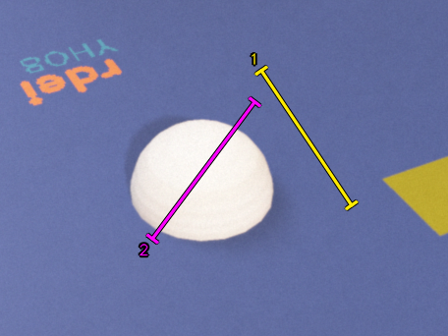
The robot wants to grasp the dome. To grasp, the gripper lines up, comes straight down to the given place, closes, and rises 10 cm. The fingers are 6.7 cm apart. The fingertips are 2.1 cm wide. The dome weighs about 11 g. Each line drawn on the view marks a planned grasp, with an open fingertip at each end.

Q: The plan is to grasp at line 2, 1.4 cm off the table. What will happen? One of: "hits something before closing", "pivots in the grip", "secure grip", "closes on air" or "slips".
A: slips
